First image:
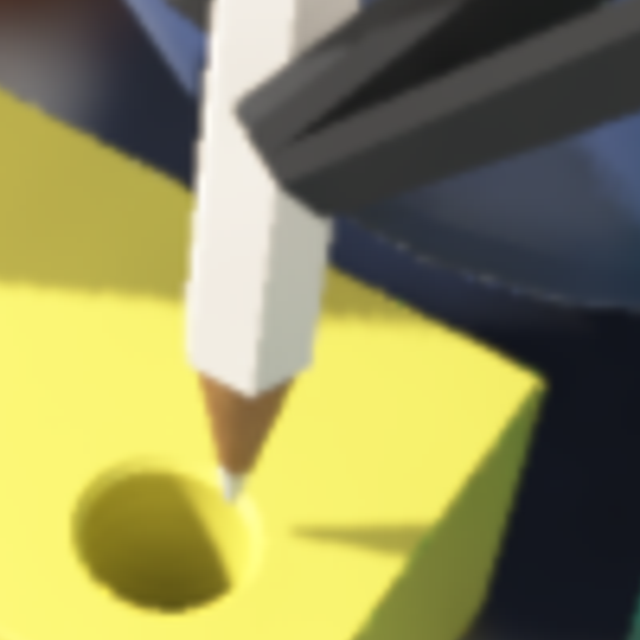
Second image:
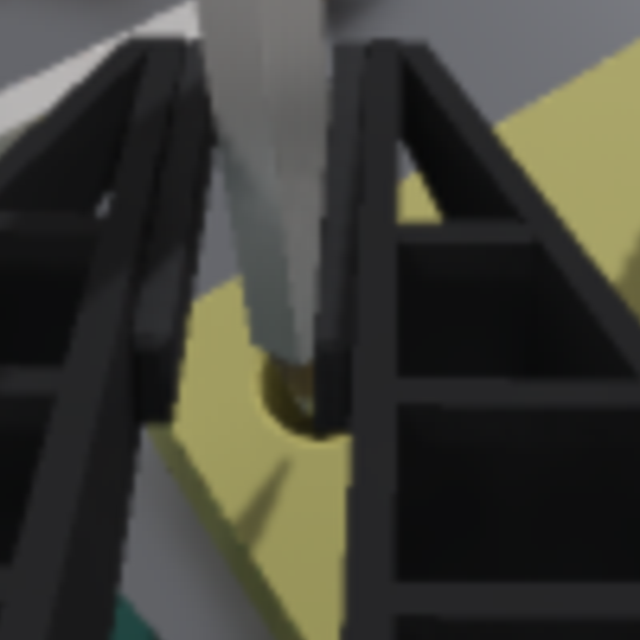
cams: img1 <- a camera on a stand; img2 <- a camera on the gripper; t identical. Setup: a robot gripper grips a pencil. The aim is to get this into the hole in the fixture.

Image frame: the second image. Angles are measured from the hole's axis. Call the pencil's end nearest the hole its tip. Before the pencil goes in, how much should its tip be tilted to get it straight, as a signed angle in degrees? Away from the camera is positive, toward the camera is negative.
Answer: +3°
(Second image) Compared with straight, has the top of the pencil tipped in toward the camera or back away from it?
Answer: It has tipped 3 degrees back away from the camera.
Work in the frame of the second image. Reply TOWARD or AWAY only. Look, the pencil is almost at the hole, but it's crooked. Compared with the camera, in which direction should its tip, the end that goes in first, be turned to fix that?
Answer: AWAY
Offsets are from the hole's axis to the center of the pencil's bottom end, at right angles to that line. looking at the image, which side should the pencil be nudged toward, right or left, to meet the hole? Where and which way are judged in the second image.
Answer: right
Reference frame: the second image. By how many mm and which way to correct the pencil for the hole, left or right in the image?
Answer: 1.3 mm right
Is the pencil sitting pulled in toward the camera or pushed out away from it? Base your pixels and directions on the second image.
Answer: Pulled in toward the camera, 3.4 mm.
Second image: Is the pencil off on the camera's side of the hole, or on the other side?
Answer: the camera's side
